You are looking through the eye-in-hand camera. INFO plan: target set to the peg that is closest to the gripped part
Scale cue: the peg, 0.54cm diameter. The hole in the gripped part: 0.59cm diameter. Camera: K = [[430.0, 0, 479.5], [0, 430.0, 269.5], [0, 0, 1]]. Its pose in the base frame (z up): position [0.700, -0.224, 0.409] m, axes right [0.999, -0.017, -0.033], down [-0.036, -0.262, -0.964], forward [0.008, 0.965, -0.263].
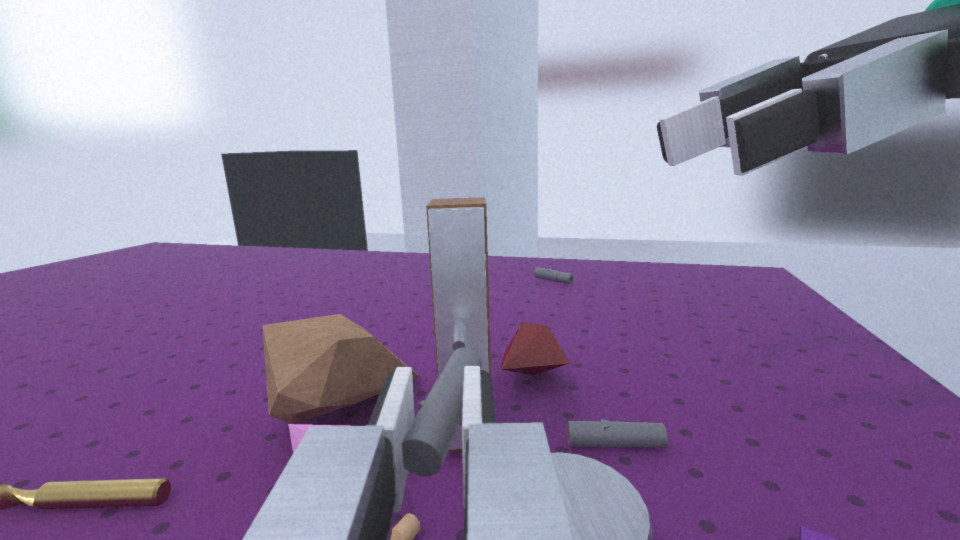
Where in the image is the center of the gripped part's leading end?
(466, 361)
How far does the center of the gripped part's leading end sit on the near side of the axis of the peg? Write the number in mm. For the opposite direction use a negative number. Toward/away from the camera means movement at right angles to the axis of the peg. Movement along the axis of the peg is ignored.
1.1
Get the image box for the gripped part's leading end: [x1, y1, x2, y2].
[451, 347, 482, 375]
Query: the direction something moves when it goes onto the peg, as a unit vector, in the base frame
[0.00, 1.00, 0.00]
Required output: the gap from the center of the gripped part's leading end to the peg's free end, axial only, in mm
14.8 mm
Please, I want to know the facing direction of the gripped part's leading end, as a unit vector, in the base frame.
[0.25, 0.96, 0.09]
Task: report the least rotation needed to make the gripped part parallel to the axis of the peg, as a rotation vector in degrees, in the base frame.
[-5, 0, 15]
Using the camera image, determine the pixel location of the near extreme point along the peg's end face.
(459, 340)
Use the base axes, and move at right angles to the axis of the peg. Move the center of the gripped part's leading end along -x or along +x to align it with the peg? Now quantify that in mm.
-x, 3.5 mm
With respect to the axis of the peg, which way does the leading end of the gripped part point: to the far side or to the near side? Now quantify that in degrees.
Near side, 7°
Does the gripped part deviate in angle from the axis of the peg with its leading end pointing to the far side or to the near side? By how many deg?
Near side, 7°
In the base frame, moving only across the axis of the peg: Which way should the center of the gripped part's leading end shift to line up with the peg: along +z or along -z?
-z
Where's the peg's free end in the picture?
(458, 346)
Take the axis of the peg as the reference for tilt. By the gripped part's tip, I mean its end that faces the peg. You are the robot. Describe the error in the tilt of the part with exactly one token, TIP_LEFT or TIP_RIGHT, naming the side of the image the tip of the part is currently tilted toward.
TIP_RIGHT
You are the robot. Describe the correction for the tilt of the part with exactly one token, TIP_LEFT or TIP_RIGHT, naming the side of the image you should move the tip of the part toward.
TIP_LEFT
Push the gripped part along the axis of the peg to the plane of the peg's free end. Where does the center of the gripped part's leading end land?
(467, 344)
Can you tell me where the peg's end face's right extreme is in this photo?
(465, 347)
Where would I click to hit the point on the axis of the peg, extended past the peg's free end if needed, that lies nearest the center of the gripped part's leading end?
(457, 363)
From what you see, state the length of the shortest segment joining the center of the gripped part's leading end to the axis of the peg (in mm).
3.6 mm
